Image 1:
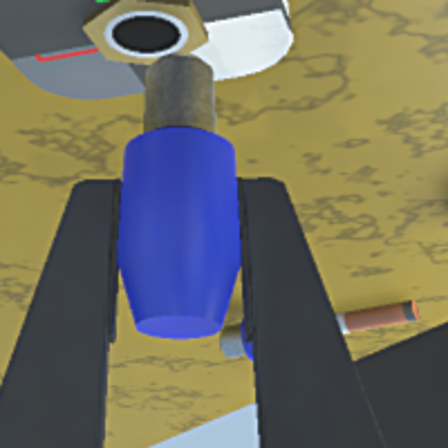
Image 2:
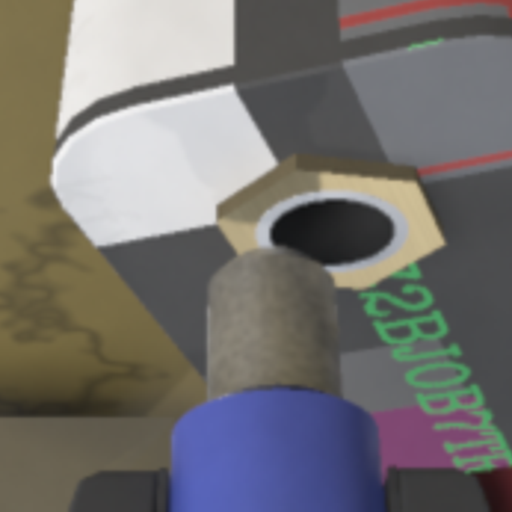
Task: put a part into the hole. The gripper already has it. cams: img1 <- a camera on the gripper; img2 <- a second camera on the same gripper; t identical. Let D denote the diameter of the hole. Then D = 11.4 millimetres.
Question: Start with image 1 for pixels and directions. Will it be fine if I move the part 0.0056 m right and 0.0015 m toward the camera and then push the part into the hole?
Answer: Not yet. That move goes the wrong way. Move the part 0.0056 m left and 0.0015 m toward the camera. Then guide it straight in.

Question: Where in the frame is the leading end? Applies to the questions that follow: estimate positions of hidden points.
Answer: (180, 64)

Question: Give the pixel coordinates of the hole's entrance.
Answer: (146, 34)

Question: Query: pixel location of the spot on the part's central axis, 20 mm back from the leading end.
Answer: (179, 197)

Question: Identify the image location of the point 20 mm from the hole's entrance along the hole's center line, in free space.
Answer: (141, 160)

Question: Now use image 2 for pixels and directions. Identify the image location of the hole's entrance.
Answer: (332, 232)

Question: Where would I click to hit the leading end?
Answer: (271, 269)

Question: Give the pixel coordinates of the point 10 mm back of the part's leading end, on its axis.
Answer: (274, 385)

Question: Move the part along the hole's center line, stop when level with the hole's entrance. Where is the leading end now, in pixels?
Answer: (270, 223)

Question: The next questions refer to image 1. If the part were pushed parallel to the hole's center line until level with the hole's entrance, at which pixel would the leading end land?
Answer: (179, 40)
